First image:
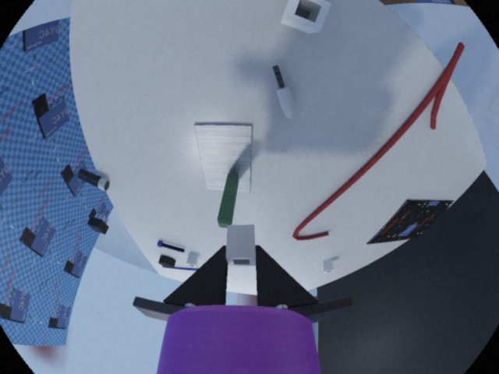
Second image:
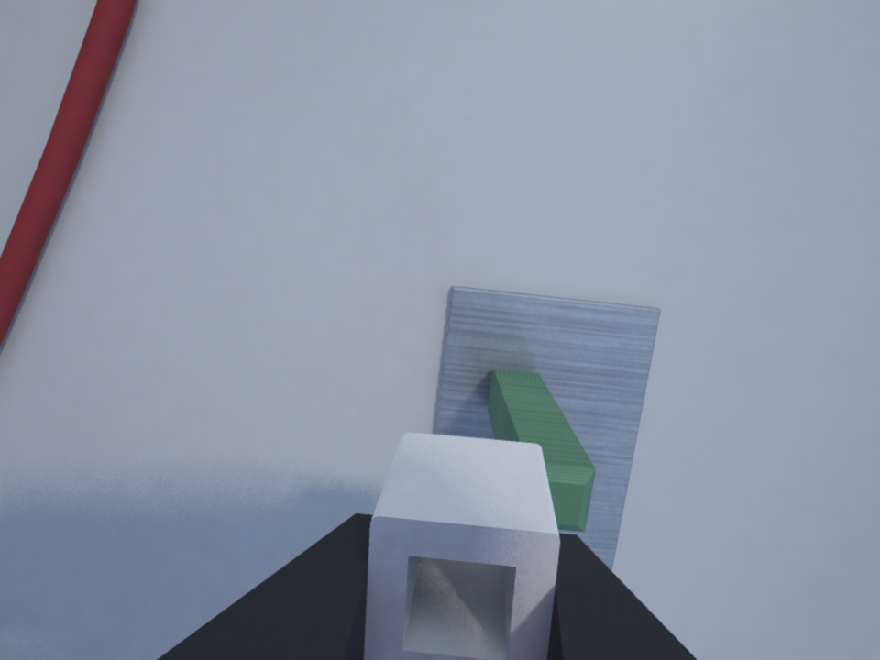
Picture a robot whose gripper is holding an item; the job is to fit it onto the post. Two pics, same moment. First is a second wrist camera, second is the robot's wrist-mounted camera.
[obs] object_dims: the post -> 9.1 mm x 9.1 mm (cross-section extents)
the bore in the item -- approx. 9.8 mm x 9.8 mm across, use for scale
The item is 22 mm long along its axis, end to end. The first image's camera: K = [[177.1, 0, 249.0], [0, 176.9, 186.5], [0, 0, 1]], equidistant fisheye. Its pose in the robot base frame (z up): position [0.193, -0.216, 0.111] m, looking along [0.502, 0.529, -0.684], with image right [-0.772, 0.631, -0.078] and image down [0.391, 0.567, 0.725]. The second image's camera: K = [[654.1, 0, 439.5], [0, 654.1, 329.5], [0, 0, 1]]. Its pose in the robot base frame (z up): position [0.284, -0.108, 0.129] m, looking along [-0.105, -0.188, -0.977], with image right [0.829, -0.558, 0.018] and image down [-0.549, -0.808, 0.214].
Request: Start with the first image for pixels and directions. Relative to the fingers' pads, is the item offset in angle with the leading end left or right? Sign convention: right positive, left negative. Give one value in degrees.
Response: 0.0

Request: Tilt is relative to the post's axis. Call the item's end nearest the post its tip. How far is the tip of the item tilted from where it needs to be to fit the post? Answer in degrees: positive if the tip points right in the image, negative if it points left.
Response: -5.5°

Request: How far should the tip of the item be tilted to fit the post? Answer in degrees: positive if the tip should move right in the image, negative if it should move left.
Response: +5.5°

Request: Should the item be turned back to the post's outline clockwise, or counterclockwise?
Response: clockwise

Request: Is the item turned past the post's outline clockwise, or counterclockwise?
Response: counterclockwise

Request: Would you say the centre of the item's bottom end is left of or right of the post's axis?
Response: right

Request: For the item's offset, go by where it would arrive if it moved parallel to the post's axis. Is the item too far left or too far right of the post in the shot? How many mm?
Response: Right, 12.2 mm
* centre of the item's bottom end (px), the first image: (241, 231)
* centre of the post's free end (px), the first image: (224, 225)
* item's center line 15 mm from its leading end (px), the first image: (241, 251)
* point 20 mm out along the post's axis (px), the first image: (219, 252)
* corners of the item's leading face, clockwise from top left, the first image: (227, 224), (254, 224), (254, 236), (230, 236)
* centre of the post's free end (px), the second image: (559, 503)
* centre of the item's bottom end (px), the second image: (466, 501)
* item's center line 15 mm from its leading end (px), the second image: (461, 567)
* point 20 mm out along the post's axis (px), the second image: (598, 598)
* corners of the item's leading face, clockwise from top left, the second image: (402, 430), (542, 443), (529, 569), (395, 556)
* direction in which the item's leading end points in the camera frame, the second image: [0.08, -0.20, 0.98]
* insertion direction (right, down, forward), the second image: [-0.02, -0.21, 0.98]
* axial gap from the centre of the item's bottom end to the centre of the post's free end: 2.6 mm
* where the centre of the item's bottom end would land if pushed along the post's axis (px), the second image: (465, 491)
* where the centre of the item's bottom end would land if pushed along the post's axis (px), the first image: (242, 227)
